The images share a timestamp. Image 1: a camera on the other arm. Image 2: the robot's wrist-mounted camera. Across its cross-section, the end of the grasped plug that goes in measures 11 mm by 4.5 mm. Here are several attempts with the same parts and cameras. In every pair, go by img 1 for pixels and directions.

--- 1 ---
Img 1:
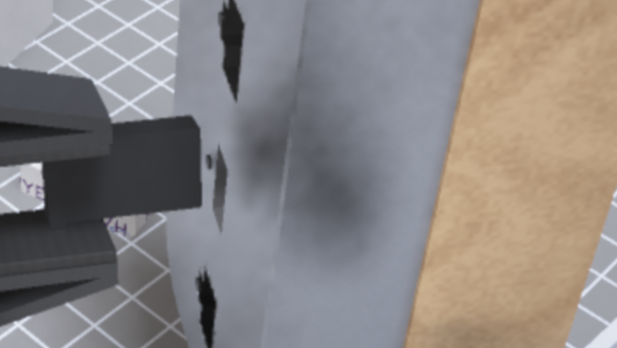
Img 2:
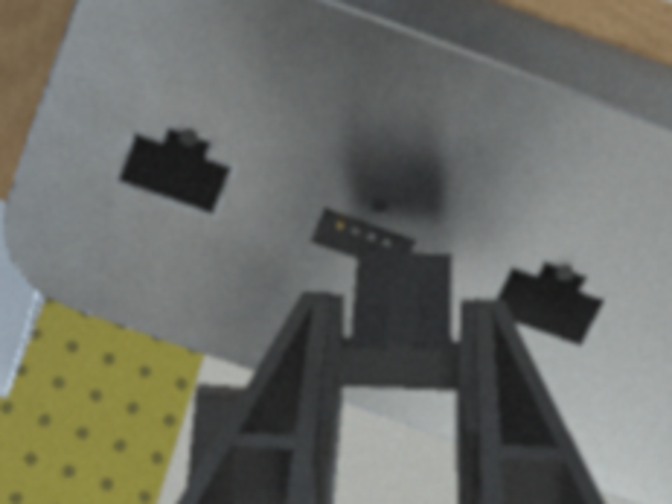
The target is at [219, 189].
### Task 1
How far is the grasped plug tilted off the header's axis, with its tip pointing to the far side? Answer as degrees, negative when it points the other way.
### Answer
0
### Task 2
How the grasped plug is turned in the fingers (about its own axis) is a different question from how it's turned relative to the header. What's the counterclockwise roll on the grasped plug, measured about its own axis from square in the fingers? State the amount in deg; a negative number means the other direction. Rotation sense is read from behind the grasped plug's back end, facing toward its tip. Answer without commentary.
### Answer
0
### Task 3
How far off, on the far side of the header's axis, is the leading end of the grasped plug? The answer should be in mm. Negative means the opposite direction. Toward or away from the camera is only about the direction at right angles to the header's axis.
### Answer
-3.3
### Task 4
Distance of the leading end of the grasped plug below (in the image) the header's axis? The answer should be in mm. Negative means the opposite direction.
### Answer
-4.0
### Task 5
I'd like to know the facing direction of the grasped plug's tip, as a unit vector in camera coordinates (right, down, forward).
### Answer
[0.98, -0.09, 0.18]
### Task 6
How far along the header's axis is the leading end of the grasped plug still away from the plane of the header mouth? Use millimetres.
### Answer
3.1 mm

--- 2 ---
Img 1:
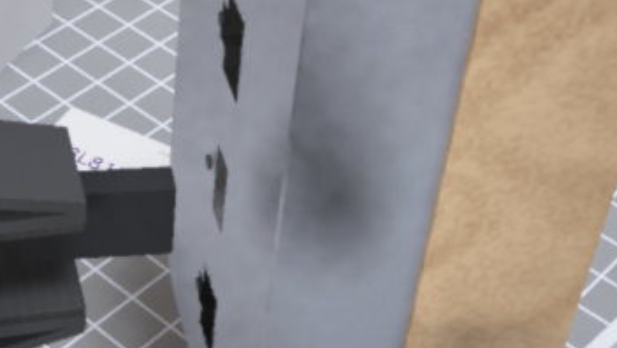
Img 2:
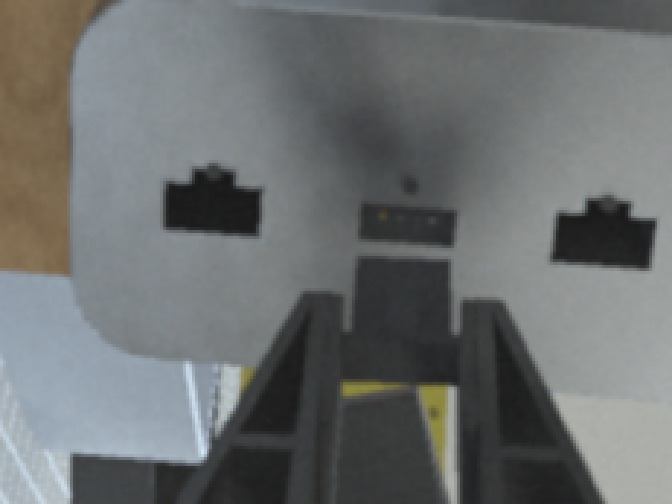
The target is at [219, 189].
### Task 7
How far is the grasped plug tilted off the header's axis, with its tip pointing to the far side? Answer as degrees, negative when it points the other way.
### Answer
-3
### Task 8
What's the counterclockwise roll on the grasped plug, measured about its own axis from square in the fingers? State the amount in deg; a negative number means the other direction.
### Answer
0
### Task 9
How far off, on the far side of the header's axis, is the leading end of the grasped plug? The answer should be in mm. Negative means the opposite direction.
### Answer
-1.6
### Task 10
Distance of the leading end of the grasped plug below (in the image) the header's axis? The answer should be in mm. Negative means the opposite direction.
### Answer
1.9
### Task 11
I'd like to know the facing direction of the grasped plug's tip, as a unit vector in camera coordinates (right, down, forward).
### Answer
[0.99, -0.04, 0.11]
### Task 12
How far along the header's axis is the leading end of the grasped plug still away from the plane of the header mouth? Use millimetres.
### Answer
6.8 mm

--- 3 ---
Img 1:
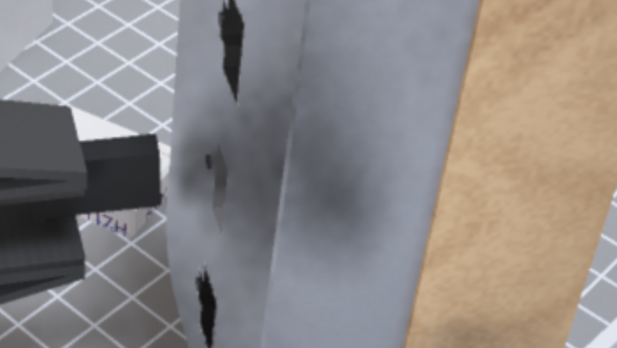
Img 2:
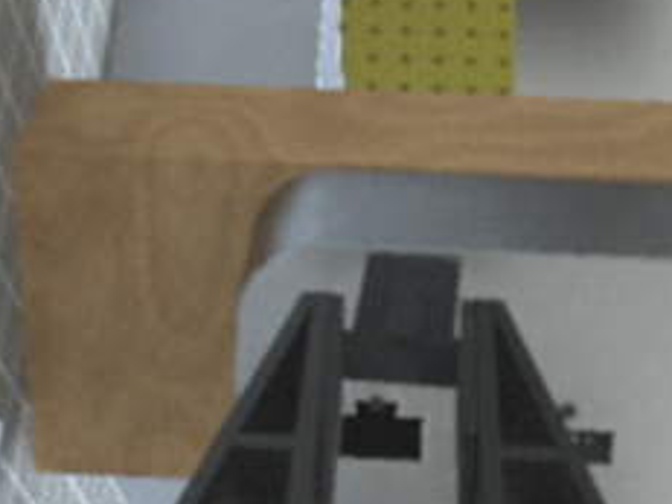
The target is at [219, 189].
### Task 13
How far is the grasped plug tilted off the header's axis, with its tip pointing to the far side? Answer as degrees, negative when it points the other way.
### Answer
-5
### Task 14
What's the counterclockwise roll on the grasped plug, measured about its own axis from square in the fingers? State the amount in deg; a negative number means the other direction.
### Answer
0
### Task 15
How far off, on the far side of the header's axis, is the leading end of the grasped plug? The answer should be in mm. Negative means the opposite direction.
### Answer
32.0
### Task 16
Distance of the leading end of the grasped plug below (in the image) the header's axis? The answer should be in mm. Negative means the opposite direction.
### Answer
-3.7
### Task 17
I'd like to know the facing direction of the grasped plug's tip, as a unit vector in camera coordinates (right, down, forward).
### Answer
[0.99, -0.10, 0.08]
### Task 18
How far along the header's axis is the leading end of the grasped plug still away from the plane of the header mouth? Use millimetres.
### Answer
1.9 mm
